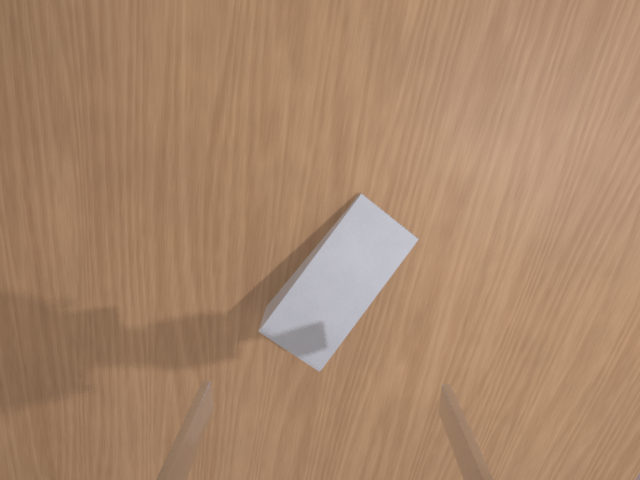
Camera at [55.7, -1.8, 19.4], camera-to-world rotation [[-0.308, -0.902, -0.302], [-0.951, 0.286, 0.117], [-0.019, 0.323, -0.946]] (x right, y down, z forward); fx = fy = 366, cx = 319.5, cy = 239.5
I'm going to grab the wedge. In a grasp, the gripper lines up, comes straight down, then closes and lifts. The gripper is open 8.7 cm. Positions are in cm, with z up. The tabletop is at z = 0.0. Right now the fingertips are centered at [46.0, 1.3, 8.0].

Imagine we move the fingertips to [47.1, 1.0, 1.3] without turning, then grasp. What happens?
It slips out of the fingers as they lift.
